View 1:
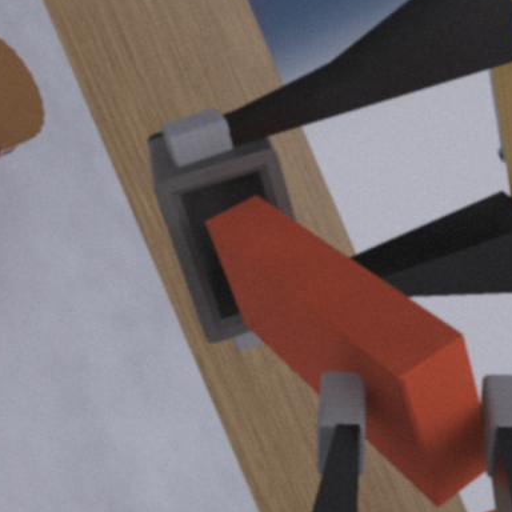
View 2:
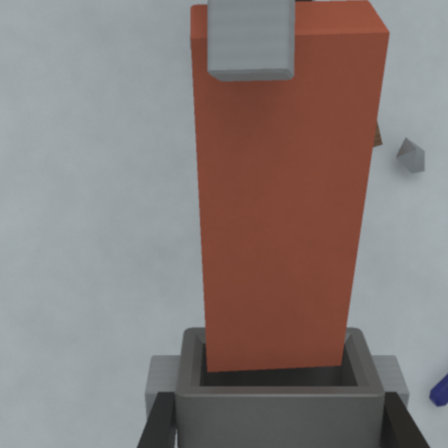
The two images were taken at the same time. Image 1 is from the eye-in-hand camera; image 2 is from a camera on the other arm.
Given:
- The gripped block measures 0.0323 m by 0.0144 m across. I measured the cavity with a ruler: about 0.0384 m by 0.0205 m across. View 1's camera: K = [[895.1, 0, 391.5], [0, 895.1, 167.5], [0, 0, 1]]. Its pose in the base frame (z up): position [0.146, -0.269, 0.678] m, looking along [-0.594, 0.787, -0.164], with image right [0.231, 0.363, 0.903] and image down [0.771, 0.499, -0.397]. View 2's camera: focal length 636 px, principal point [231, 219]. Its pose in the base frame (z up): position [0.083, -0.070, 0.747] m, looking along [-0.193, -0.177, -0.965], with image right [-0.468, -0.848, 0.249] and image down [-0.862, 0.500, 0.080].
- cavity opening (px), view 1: [241, 250]
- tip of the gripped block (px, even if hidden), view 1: [249, 260]
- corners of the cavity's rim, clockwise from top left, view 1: [180, 197], [260, 173], [296, 298], [222, 323]
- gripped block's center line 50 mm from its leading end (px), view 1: [352, 344]
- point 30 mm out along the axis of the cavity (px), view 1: [259, 309]
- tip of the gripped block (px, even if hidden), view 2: [271, 347]
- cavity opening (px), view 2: [276, 357]
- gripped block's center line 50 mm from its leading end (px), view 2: [278, 182]
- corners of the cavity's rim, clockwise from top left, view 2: [202, 336], [344, 336], [359, 381], [199, 381]
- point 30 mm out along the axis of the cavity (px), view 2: [279, 249]
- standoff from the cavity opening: 3.8 mm
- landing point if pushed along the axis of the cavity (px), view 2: [270, 360]
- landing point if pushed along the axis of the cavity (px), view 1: [247, 253]
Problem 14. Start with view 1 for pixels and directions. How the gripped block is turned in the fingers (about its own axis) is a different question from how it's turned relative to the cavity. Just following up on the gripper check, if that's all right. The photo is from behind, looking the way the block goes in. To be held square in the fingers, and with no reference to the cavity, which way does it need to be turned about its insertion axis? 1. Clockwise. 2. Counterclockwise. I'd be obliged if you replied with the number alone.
1
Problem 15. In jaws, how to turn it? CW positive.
+18°
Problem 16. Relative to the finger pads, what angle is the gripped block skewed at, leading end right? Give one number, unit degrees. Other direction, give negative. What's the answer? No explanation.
-33
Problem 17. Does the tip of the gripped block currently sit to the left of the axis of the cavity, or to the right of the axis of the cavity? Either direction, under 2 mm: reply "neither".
neither
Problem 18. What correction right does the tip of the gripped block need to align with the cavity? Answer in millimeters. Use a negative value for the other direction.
-1.3
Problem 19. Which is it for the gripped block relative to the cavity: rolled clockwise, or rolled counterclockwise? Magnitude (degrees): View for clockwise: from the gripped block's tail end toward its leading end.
counterclockwise, 3°
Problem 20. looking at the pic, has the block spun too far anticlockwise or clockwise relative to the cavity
anticlockwise
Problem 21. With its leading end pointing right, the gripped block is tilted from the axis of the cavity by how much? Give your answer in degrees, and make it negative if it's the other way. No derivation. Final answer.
-18
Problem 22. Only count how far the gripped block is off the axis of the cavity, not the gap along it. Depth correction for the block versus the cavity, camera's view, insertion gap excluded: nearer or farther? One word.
nearer
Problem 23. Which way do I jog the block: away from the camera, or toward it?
toward
